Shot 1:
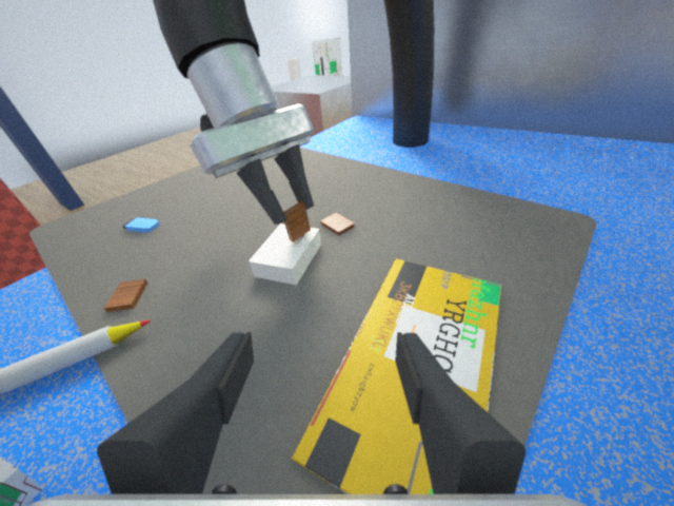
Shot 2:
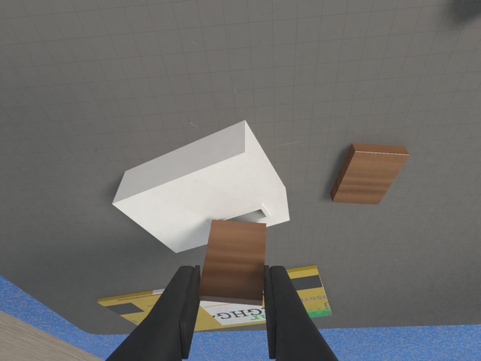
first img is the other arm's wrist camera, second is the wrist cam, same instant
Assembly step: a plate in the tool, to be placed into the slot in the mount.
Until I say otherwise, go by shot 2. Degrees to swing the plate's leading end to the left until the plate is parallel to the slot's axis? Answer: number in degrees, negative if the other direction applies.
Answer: 5
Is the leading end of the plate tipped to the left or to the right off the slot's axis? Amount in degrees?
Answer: 5 degrees right
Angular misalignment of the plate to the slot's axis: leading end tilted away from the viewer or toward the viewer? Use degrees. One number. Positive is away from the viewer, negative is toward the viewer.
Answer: -3
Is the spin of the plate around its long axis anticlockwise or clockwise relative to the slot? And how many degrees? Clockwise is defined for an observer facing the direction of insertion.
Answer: 27 degrees clockwise
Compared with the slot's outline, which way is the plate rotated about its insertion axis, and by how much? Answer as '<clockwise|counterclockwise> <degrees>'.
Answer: clockwise 27
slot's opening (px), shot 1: (300, 237)
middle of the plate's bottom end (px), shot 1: (300, 235)
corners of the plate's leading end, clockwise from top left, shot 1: (289, 240), (307, 228), (310, 230), (292, 242)
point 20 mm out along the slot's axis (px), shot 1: (297, 221)
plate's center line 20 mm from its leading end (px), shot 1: (296, 220)
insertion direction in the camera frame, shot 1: [0.08, 0.78, 0.63]
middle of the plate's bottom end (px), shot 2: (239, 224)
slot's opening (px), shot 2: (239, 220)
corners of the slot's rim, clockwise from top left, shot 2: (212, 224), (260, 208), (266, 216), (219, 230)
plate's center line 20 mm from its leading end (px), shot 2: (234, 264)
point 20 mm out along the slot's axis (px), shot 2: (238, 257)
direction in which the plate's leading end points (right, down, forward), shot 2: [0.09, -0.75, 0.65]
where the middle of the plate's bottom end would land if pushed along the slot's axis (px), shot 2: (239, 220)
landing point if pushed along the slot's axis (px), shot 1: (300, 237)
